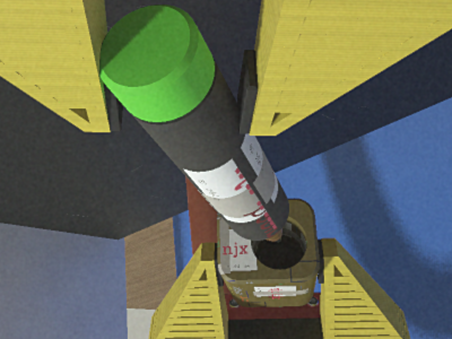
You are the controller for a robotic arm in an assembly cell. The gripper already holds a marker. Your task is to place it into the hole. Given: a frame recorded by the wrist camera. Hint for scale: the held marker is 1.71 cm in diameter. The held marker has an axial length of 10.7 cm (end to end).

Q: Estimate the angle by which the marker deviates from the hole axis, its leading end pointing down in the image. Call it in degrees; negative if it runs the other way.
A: 2
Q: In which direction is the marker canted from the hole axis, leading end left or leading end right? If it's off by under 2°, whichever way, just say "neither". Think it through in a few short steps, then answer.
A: Leading end at [278, 239]
50 mm back along its center line: [237, 179]
If it were straight, that would be at [274, 185]
The difference has a component of 37.2 px left
At about 4.29 px/mm, that's 37.2 / 4.29 = 8.7 mm
Its back end leans asin(8.7 / 50) = 10° that way, so its leading end points right
Answer: right
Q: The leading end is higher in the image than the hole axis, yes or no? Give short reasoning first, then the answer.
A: Leading end at [278, 239], hole at [278, 241]
Gap along the axis ≈ 21.2 mm
Pushed straight in, it lands at [279, 255]
Its miss has a component of 13.5 px down in the image
Scale that way ≈ 2.92 px/mm
Offset = 13.5 / 2.92 = 4.6 mm
Answer: no
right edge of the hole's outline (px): [307, 240]
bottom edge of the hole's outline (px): [280, 269]
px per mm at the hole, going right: 2.9
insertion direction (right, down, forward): [0.16, 0.43, 0.89]
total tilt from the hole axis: 10°
